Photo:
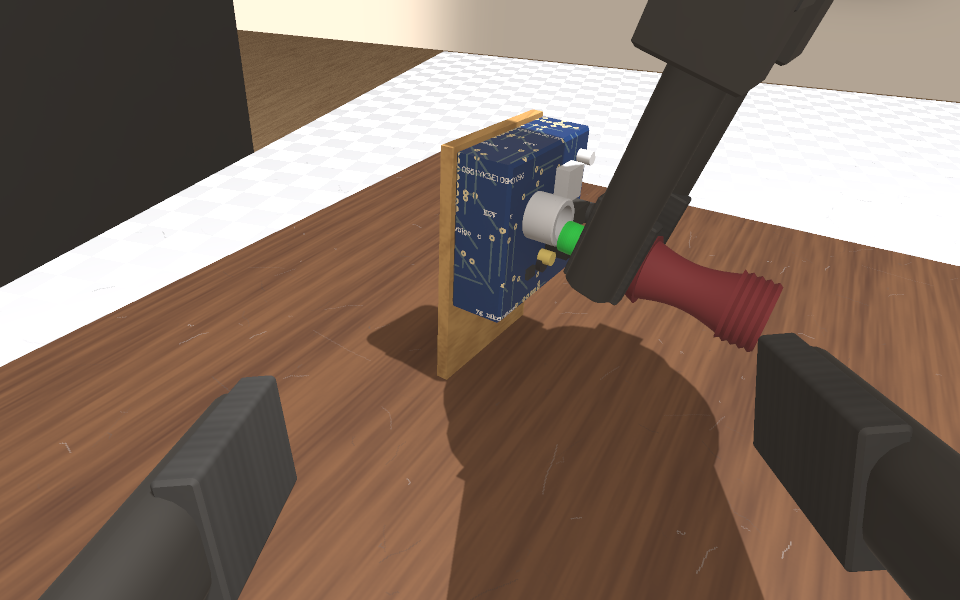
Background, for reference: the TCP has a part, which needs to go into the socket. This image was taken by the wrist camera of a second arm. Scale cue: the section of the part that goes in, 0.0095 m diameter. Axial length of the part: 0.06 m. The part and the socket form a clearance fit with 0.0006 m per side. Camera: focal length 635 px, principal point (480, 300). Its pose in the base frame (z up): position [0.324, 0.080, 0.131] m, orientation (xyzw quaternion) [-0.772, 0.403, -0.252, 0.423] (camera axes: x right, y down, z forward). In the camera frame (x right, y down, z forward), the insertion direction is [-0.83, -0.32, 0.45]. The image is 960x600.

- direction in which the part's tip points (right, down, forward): [-0.83, -0.40, 0.38]
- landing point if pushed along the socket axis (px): (562, 234)
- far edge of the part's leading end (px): (568, 236)
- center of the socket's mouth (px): (563, 223)
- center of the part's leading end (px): (564, 235)
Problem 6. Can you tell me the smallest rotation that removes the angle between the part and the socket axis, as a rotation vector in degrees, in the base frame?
[-6, 0, -1]
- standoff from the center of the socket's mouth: 0.1 cm
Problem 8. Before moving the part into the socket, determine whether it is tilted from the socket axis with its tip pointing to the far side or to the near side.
near side
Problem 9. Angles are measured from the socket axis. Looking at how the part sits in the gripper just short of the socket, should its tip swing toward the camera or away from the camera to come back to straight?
Its tip should swing 4° away from the camera.
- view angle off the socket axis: 68°
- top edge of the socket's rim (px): (569, 205)
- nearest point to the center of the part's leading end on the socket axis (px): (565, 223)
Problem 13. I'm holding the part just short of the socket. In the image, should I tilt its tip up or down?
Down
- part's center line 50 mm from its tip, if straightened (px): (735, 287)
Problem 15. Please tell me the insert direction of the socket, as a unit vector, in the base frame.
[0.00, 1.00, 0.00]
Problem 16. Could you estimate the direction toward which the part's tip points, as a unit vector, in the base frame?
[-0.02, 0.99, 0.11]
